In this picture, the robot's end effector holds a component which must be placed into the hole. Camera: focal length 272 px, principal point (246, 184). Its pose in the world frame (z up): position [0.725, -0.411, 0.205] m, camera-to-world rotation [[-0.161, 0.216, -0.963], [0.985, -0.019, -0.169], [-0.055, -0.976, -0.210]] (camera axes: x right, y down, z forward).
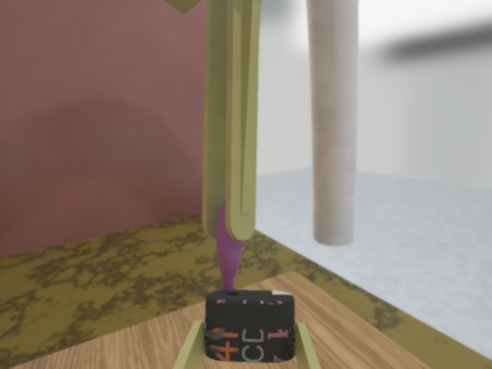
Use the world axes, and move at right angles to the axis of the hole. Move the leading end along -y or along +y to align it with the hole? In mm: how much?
+y, 2 mm
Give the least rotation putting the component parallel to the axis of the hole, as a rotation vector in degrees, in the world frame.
[1, -5, 1]
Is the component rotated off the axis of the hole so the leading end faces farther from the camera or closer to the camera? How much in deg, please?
farther, 5°
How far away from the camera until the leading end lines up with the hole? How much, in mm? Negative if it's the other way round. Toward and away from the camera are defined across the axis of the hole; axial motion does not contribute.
-1
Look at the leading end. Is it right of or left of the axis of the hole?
left
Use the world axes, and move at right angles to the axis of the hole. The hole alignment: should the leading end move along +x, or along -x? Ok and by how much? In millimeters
+x, 1 mm
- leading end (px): (228, 290)
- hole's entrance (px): (232, 293)
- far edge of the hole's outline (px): (232, 292)
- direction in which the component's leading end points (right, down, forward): [-0.02, 1.00, -0.08]
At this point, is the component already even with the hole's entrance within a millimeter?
yes
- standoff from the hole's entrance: 1 mm
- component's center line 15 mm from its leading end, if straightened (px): (229, 242)
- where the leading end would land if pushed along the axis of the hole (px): (228, 292)
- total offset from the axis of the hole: 2 mm
